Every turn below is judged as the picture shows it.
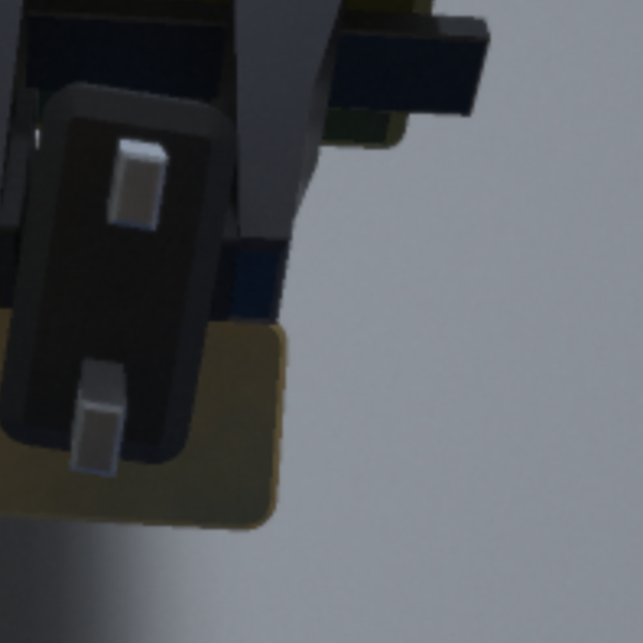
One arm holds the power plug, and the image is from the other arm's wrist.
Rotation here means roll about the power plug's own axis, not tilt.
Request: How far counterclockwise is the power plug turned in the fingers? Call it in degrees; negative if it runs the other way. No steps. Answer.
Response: -6
